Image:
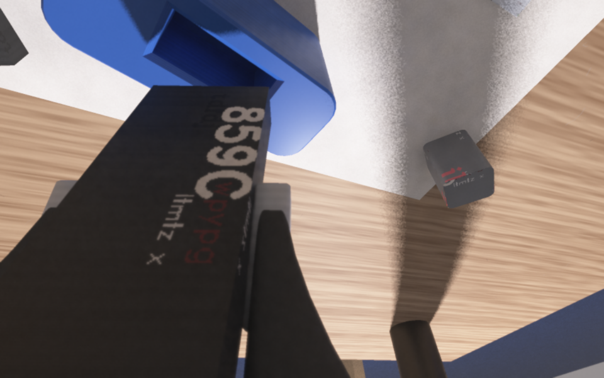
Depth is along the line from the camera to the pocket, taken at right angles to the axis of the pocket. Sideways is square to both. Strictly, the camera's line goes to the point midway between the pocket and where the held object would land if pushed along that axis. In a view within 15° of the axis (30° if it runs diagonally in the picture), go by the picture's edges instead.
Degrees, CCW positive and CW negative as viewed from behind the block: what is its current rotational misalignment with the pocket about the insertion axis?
38°
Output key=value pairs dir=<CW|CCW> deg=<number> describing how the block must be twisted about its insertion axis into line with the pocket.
dir=CW deg=38
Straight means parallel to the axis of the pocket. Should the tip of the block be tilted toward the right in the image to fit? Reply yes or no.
no
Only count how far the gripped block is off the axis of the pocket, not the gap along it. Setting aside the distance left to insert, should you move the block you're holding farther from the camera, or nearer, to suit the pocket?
Nearer
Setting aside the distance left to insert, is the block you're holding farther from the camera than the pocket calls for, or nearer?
Farther
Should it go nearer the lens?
Yes
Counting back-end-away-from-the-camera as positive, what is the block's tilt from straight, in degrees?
-2 degrees
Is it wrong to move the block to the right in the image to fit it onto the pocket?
Yes
